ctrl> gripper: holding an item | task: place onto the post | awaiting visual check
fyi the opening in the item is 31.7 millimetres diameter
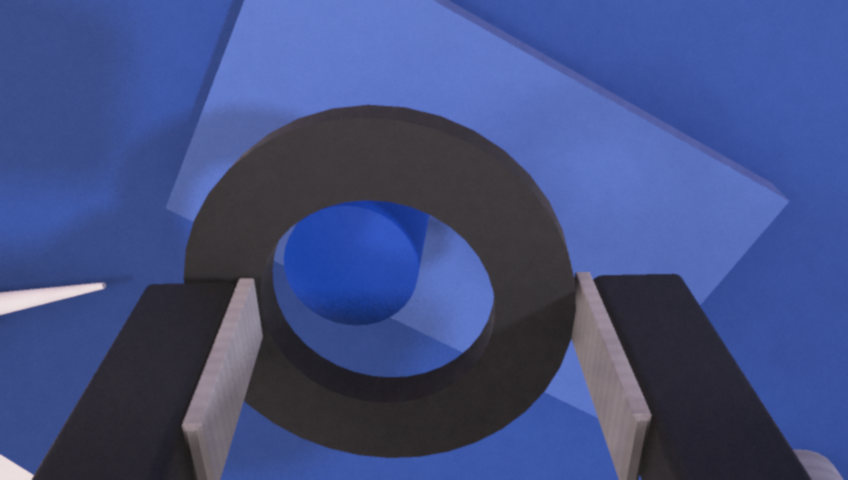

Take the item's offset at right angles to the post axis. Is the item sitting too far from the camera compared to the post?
No
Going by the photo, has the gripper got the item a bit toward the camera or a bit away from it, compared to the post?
A bit toward the camera, 4.5 mm.
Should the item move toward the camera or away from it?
away
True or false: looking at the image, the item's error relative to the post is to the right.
True
